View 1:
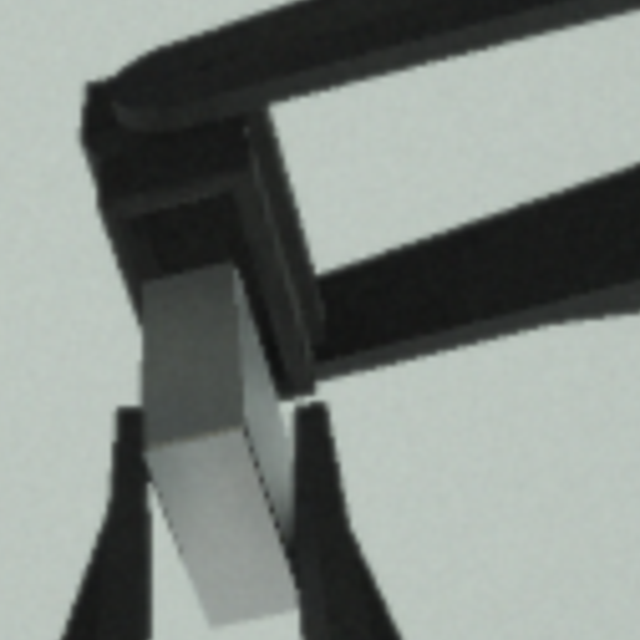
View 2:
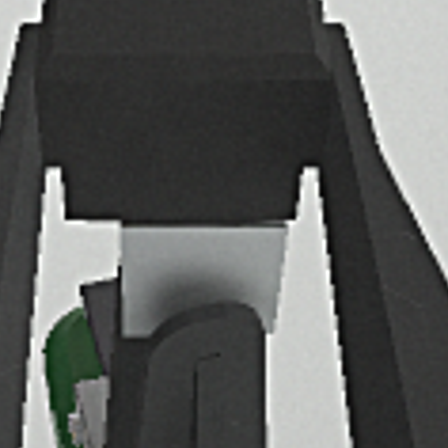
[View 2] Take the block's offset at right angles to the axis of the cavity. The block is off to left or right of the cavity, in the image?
Right
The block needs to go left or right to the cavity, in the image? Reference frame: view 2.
Left
